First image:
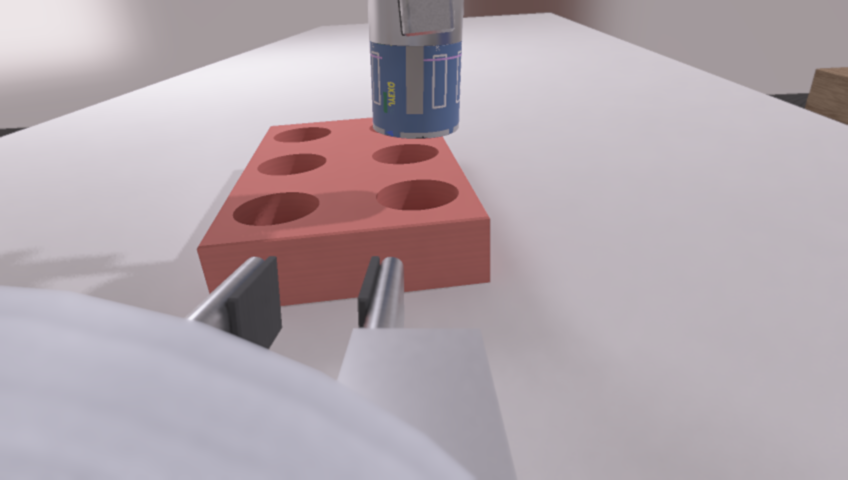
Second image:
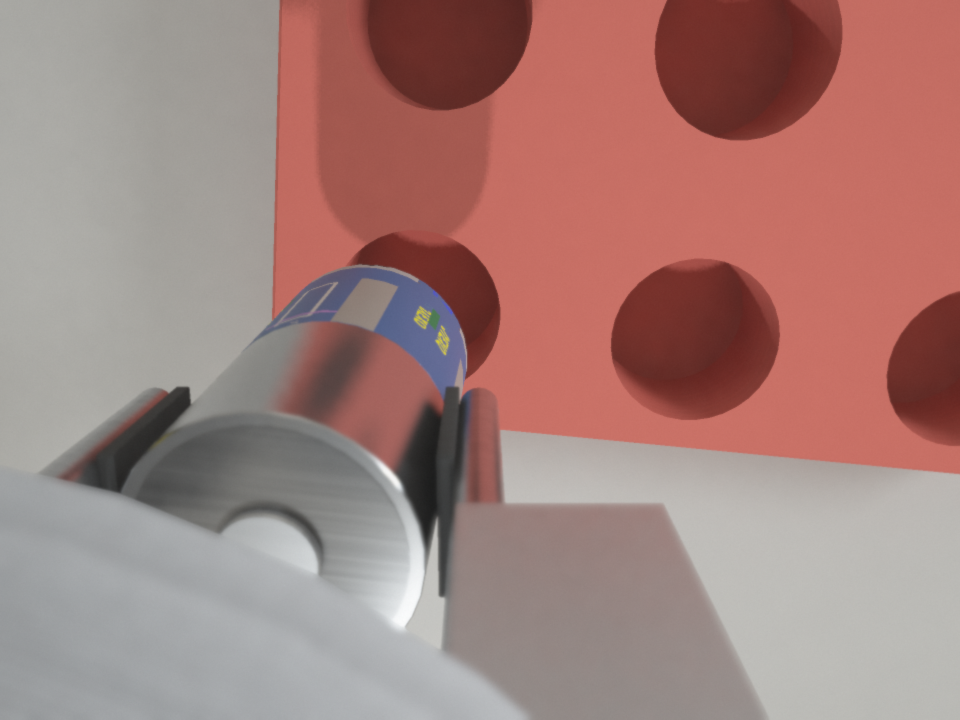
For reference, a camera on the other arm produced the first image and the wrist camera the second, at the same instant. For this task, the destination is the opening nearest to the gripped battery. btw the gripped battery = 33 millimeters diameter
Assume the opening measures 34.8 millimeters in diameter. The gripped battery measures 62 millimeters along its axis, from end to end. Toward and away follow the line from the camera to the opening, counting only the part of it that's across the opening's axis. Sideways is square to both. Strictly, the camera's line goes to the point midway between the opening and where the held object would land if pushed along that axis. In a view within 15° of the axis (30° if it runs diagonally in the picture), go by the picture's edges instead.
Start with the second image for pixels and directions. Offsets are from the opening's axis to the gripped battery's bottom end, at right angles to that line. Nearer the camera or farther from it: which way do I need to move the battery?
Nearer the camera.
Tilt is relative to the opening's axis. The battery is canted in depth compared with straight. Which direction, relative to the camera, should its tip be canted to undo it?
Away from the camera
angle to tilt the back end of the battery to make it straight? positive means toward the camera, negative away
+4°
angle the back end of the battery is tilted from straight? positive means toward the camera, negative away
-4°
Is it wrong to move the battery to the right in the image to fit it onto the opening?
No
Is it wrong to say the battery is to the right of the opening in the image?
Yes
